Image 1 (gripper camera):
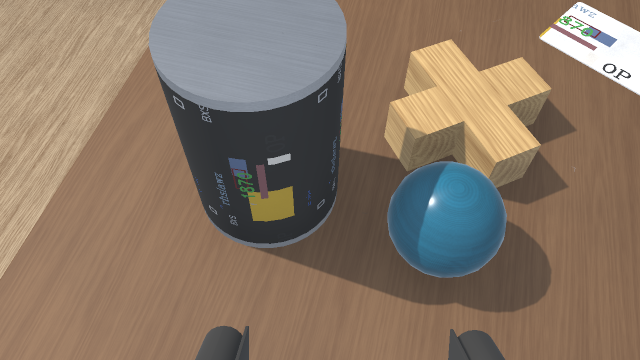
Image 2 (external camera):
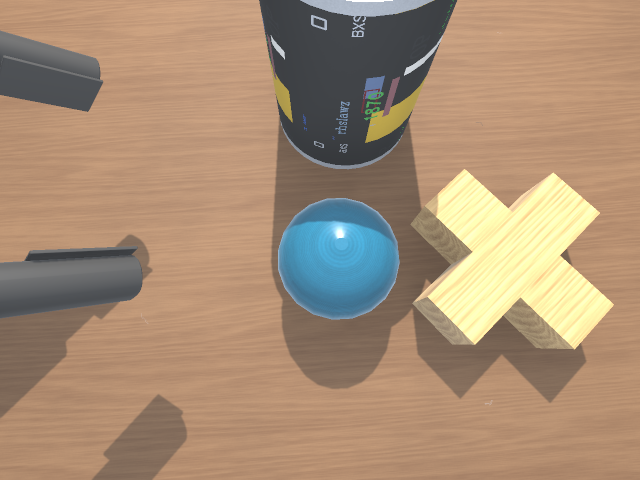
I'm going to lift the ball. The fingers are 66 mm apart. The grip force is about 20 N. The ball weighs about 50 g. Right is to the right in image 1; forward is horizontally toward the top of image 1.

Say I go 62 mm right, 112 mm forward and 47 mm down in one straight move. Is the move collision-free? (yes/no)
no
